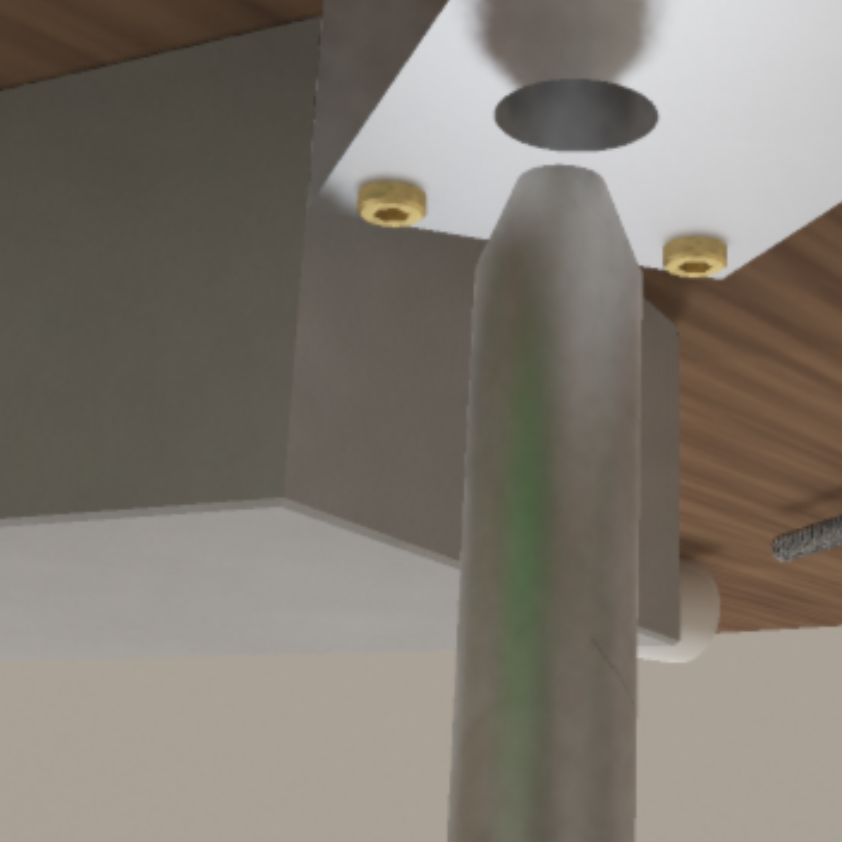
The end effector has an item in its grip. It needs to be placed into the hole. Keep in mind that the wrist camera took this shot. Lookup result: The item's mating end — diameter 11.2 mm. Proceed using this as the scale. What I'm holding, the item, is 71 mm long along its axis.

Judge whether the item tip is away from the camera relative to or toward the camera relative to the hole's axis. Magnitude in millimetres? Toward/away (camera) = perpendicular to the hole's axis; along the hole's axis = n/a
0 mm
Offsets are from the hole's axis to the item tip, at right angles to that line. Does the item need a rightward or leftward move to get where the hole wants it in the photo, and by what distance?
Rightward, 1 mm
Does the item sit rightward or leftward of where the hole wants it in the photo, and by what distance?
Leftward, 1 mm
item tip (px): [561, 182]
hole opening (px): [575, 117]
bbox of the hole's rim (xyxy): [493, 78, 658, 152]
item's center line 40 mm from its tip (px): [542, 797]
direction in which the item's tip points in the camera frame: [0.04, -0.95, 0.32]
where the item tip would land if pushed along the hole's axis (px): [562, 117]
